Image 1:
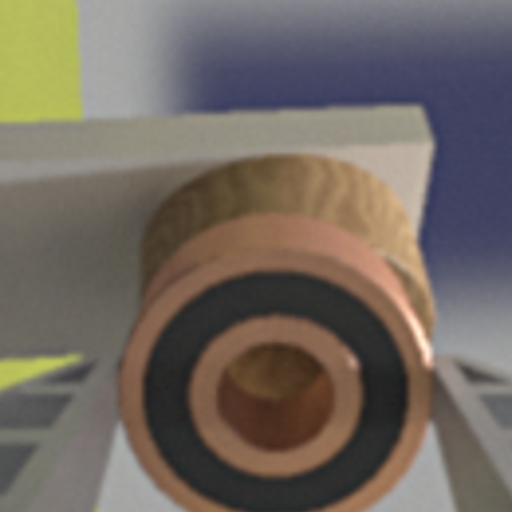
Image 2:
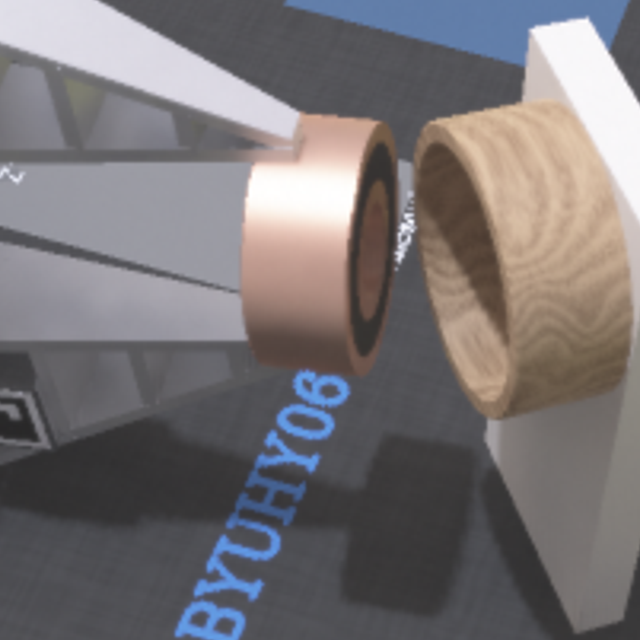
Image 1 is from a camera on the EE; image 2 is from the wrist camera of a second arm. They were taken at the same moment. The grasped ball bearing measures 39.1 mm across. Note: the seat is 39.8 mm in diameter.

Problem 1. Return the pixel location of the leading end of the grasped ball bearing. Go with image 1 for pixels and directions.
(275, 349)
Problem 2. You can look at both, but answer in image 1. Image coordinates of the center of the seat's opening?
(288, 342)
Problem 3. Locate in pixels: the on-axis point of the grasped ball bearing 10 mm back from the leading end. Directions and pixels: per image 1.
(275, 378)
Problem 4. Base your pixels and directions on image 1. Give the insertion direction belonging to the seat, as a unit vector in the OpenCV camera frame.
[-0.10, -0.68, 0.72]
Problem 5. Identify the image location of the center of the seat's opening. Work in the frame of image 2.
(461, 273)
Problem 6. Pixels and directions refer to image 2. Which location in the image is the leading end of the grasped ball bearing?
(373, 250)
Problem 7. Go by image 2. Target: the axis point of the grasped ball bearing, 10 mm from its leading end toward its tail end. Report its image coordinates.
(310, 244)
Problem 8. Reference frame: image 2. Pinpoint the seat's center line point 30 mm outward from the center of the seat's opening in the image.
(270, 316)
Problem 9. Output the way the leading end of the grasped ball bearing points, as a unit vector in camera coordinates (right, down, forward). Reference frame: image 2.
[0.99, 0.12, -0.10]
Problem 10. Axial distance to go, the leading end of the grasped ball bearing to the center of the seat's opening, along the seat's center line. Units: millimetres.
10.1 mm
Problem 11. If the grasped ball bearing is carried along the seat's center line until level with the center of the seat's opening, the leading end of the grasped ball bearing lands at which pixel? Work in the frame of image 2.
(434, 237)
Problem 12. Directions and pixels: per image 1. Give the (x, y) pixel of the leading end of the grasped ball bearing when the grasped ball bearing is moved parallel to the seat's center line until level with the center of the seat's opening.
(268, 294)
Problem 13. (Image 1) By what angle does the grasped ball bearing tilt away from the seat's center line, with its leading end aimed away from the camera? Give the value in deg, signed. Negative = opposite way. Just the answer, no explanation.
31
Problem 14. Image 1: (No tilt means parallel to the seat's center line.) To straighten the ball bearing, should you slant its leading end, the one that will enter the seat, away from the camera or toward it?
toward
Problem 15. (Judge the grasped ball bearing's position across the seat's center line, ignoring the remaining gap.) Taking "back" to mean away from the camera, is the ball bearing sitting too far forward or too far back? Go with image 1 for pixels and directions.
too far forward
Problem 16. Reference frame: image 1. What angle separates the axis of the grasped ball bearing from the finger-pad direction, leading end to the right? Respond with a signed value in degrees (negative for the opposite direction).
0
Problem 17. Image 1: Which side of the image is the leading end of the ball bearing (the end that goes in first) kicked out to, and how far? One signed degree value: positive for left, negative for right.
-2°
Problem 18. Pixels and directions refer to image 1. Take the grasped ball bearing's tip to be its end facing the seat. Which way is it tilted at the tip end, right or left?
right
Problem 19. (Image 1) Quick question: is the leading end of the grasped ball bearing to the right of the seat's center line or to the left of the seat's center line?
Left
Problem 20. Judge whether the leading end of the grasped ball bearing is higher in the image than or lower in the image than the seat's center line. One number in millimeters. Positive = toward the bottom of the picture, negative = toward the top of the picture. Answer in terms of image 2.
-6.3
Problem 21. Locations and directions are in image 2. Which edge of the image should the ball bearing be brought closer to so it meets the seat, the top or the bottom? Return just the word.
bottom
